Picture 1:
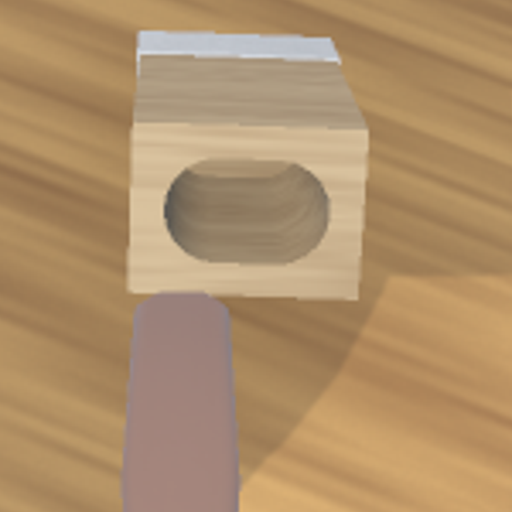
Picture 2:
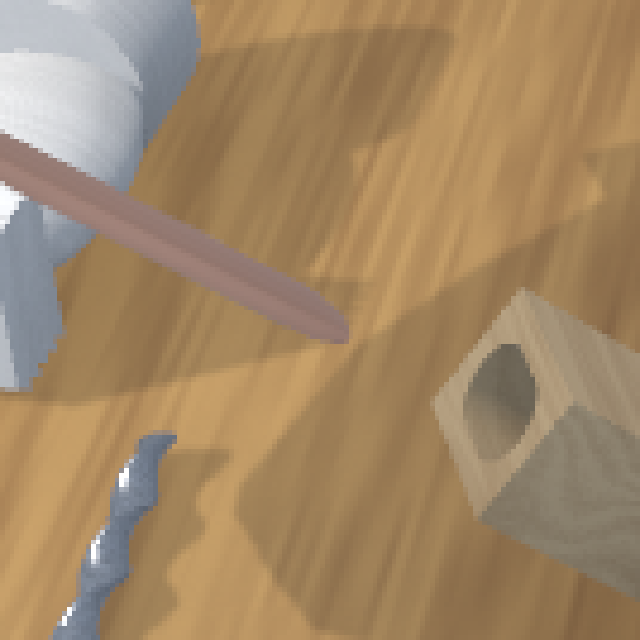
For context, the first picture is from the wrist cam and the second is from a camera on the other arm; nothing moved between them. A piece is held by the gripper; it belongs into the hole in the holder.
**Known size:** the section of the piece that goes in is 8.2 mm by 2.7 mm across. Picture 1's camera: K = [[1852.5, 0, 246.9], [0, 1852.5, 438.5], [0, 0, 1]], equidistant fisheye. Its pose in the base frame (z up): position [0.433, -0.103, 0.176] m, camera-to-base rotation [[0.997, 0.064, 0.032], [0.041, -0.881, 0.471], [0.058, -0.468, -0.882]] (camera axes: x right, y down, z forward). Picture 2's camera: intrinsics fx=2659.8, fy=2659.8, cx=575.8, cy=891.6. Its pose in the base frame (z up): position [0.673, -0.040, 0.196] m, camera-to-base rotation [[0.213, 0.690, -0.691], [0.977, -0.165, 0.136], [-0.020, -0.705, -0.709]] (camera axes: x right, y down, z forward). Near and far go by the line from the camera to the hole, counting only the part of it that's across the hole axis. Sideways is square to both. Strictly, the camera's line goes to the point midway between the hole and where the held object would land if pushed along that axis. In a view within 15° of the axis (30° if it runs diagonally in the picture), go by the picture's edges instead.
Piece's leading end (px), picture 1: (181, 300)
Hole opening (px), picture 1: (247, 212)
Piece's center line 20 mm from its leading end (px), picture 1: (181, 384)
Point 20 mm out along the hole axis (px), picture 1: (255, 272)
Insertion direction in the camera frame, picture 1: [-0.04, -0.37, 0.93]
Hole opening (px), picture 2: (499, 401)
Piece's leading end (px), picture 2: (342, 329)
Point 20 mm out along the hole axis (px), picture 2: (350, 321)
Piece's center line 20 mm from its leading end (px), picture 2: (181, 248)
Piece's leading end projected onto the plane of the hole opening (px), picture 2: (466, 395)
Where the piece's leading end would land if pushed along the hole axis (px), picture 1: (181, 247)
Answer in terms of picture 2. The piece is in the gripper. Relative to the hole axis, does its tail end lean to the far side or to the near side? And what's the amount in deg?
Far side, 1°
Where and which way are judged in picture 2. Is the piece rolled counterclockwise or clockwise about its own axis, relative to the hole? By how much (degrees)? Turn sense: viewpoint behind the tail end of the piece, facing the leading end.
Counterclockwise, 2°
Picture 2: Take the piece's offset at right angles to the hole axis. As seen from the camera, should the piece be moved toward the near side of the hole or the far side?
near
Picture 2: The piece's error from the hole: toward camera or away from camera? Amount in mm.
Away from camera, 7.1 mm.
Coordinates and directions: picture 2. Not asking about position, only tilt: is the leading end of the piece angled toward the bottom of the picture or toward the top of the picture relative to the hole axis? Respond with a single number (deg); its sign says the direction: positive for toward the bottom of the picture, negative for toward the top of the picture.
-1
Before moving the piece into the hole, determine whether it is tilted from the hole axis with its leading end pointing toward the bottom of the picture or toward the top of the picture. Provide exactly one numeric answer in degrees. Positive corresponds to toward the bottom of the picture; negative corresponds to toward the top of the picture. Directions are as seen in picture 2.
-1
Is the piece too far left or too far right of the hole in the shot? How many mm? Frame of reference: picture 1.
Left, 6.5 mm
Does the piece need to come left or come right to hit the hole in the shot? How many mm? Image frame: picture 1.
Right, 6.5 mm
